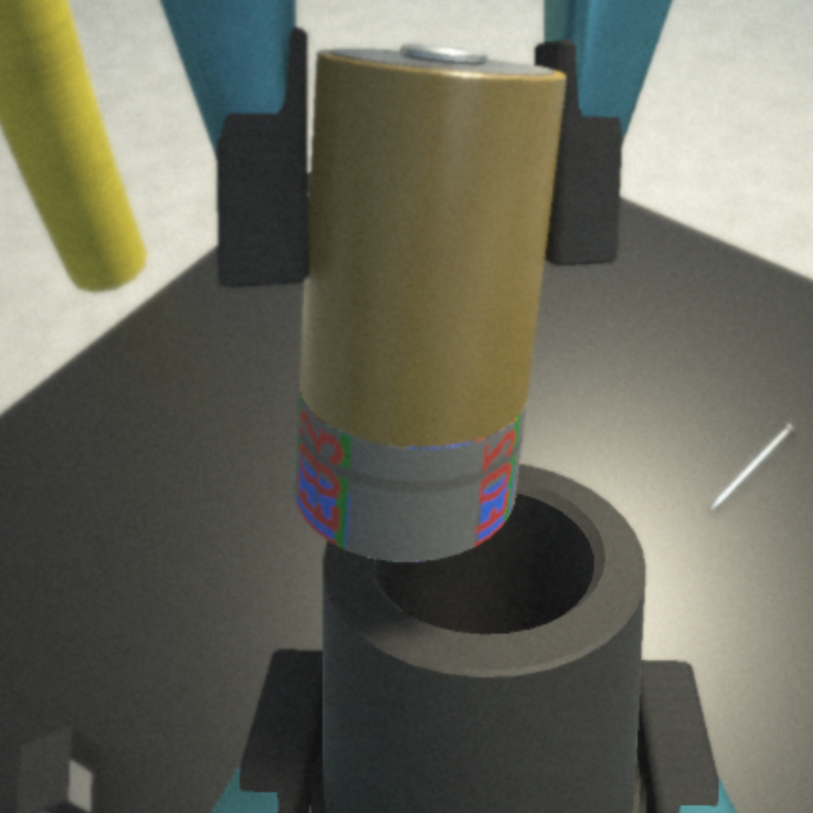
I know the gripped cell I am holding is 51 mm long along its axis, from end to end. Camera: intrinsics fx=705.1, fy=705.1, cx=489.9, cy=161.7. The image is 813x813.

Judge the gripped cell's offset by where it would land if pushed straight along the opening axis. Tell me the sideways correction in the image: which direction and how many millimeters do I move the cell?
Right, 9.8 mm

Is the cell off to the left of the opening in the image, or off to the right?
It's off to the left.

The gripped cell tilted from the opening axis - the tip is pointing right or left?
left

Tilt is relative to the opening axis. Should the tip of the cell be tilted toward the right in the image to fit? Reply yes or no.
yes

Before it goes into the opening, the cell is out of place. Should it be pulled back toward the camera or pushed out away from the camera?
Pushed out

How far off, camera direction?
5.6 mm too close to the camera.

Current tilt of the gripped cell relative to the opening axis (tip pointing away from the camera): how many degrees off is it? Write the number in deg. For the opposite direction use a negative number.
5

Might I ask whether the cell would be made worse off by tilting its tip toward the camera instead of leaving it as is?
No
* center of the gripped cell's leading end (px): [407, 481]
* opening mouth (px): [484, 542]
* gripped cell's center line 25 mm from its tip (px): [424, 284]
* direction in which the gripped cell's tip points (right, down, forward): [-0.10, 0.97, 0.20]
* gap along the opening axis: 11.6 mm
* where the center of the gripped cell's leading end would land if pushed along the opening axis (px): [405, 572]
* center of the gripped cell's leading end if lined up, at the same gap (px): [487, 457]
